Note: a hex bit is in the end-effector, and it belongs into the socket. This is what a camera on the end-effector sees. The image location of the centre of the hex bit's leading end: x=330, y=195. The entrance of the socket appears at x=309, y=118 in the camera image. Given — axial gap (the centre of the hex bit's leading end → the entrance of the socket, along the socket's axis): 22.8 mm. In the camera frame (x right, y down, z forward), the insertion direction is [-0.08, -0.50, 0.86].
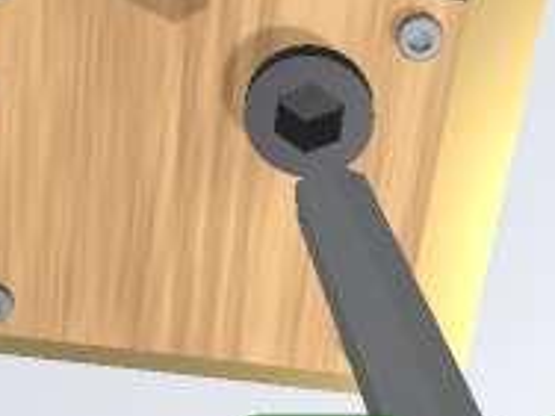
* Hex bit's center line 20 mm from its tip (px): x=365, y=278
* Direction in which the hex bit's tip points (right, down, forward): [-0.26, -0.51, 0.82]
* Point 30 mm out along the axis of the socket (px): x=305, y=217
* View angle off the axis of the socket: 22°
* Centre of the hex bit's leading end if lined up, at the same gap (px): x=306, y=190
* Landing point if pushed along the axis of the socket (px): x=330, y=122
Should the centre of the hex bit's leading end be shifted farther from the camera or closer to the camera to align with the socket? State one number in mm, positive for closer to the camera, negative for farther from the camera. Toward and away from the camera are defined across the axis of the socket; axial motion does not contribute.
0.5
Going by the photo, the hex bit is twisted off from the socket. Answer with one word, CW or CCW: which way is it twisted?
CCW
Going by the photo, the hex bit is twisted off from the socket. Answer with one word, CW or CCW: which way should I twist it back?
CW
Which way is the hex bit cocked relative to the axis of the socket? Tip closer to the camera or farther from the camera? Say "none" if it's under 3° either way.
none
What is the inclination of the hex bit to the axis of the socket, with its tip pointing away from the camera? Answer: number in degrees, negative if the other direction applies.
-1
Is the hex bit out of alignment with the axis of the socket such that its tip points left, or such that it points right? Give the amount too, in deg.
11° left
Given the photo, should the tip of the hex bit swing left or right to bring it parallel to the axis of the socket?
Right
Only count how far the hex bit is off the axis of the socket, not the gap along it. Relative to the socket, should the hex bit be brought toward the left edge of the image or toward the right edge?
It should be brought toward the left edge.
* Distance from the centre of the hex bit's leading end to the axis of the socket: 2.8 mm
